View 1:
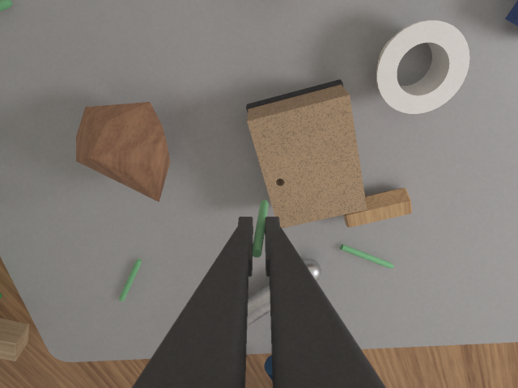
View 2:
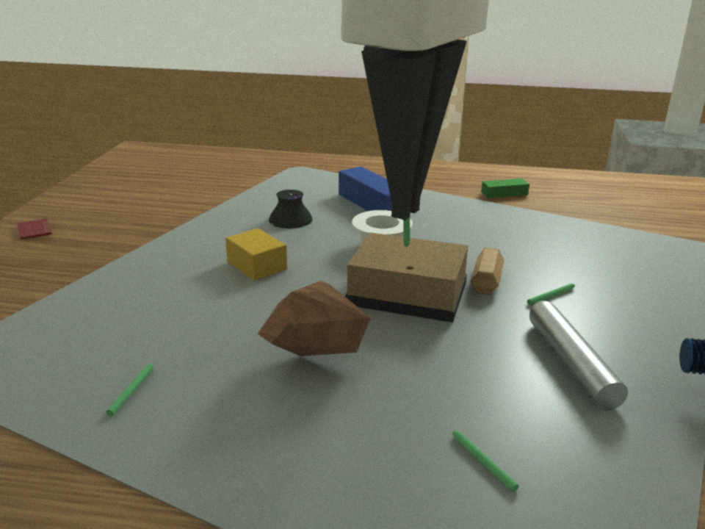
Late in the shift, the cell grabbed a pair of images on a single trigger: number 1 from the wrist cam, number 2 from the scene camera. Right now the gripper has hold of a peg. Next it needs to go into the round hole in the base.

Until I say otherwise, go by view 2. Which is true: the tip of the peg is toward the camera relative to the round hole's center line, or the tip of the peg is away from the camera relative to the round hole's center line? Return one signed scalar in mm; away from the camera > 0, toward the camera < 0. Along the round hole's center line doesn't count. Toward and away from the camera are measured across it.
-9

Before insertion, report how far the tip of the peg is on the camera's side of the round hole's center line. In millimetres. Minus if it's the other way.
9

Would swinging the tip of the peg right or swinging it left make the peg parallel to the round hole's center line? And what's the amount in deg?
2.4 deg left

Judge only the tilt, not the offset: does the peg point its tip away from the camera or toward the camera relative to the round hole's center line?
Away

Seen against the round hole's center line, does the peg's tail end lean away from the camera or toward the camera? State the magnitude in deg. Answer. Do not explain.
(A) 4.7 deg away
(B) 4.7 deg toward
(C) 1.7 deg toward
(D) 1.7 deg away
B
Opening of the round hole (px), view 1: (279, 182)
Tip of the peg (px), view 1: (264, 201)
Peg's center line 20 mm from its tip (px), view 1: (261, 222)
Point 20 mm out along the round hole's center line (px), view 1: (281, 199)
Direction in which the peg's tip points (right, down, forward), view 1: [0.09, -0.48, 0.87]
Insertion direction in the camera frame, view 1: [0.00, -0.49, 0.87]
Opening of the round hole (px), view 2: (409, 267)
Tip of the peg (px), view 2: (406, 245)
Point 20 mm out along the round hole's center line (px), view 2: (411, 240)
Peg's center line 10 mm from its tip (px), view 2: (406, 231)
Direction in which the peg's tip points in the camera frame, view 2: [0.04, 0.85, 0.52]
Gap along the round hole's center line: 20 mm
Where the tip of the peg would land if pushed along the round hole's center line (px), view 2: (405, 273)
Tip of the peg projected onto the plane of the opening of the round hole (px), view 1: (264, 184)

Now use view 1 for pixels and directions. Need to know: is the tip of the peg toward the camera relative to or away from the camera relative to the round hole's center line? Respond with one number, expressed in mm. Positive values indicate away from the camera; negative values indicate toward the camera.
1

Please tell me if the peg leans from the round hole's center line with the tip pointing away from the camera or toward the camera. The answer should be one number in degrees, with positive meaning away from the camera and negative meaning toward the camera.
0.5
